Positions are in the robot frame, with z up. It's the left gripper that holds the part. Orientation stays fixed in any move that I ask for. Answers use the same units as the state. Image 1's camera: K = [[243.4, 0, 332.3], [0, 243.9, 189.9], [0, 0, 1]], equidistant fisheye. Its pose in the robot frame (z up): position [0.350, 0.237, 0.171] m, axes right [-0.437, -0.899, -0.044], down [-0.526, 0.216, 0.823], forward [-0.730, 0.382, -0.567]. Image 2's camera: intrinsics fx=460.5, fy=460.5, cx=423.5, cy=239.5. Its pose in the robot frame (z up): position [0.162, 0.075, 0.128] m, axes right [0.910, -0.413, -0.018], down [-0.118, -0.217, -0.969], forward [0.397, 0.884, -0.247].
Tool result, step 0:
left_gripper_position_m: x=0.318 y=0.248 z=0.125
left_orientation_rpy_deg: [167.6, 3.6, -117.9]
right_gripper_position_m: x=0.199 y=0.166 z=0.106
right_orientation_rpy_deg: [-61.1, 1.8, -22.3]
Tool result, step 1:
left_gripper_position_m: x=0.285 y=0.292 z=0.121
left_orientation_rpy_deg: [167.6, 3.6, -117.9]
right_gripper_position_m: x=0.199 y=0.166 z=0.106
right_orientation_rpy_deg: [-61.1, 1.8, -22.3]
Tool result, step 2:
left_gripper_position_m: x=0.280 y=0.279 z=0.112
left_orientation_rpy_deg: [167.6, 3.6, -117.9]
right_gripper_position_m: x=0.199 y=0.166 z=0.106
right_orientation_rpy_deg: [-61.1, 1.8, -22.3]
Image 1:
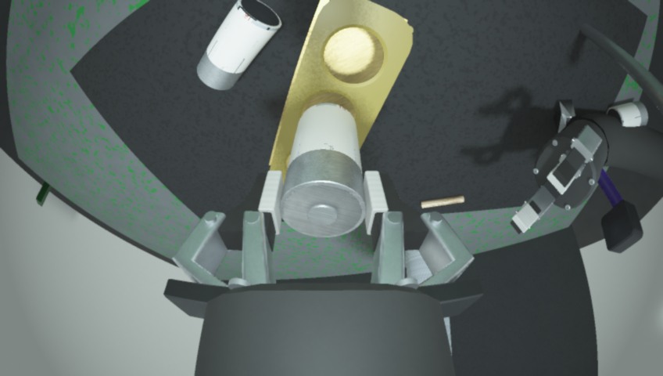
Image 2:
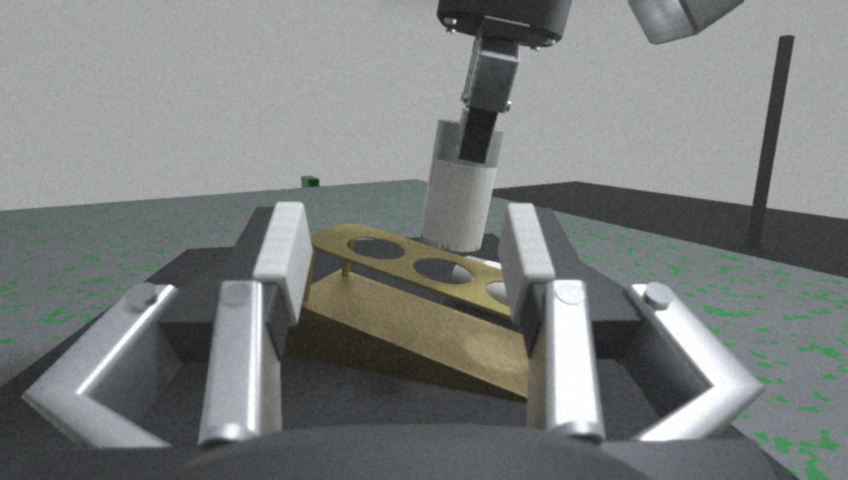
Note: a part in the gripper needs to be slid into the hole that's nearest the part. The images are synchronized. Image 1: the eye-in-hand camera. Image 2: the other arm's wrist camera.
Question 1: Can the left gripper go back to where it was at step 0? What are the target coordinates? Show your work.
Now at x=0.280 y=0.279 z=0.112
Move by x=0.038 y=-0.031 z=0.013
x: 0.280 + 0.038 = 0.318
y: 0.279 - 0.031 = 0.248
z: 0.112 + 0.013 = 0.125
Final answer: x=0.318 y=0.248 z=0.125
